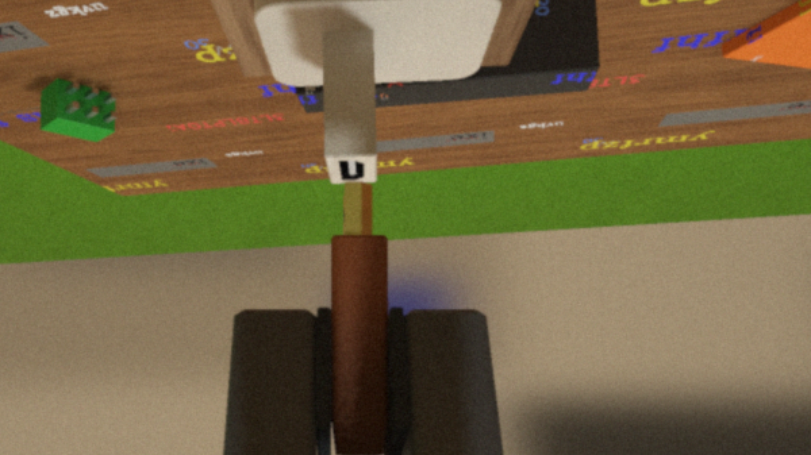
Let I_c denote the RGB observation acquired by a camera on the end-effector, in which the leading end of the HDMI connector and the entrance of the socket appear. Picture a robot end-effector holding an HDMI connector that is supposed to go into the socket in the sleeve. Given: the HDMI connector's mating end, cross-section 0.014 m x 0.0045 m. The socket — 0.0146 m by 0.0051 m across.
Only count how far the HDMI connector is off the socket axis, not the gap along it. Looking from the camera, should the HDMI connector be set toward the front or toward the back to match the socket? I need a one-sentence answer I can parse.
It should be set toward the back.
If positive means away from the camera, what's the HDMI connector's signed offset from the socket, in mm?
-27.4 mm
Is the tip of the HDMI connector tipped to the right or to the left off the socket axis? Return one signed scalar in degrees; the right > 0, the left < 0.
1.2
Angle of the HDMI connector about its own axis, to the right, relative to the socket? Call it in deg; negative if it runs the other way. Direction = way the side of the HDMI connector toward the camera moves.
3.5
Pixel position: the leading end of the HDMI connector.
(357, 190)
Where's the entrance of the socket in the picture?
(352, 170)
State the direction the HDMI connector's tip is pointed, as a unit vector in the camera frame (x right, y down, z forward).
[0.00, -1.00, 0.05]
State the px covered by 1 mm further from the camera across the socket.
1.3
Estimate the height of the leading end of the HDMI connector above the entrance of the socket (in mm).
11.5 mm
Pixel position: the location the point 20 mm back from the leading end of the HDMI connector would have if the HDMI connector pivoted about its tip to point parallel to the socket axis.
(360, 307)
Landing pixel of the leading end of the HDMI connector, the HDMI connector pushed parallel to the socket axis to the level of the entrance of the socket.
(355, 125)
